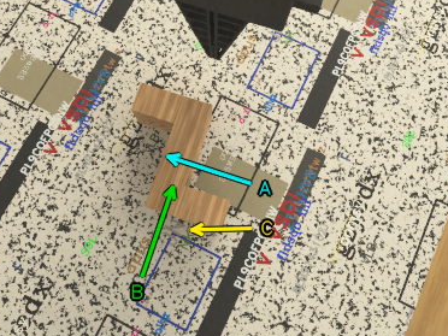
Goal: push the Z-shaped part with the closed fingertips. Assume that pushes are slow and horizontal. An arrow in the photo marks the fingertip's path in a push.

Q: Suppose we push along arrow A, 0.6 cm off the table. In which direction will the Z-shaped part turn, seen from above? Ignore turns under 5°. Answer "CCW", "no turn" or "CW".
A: no turn
